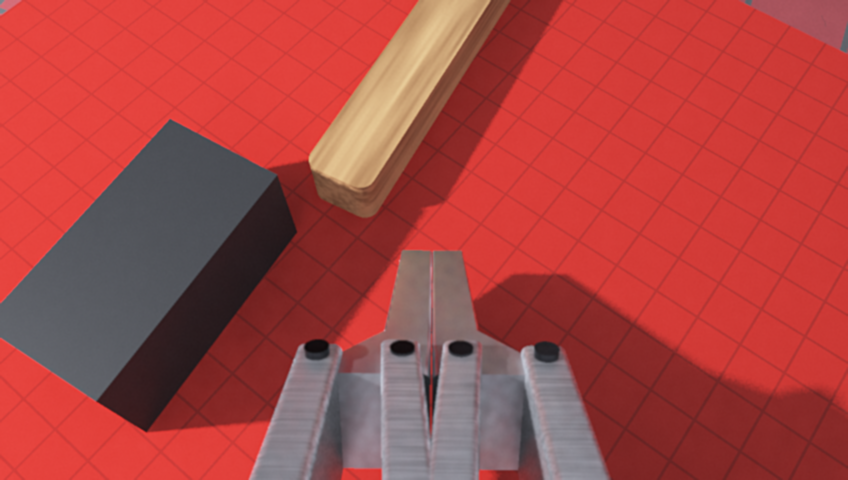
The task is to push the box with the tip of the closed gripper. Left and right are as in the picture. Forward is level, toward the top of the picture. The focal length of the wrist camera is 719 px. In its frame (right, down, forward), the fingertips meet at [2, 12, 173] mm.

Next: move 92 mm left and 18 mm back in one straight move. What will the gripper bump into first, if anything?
The box

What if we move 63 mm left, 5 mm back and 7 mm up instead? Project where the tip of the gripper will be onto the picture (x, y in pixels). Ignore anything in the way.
[153, 300]

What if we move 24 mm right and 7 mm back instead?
[533, 317]

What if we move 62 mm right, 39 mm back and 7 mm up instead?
[733, 451]

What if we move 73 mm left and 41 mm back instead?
[94, 466]
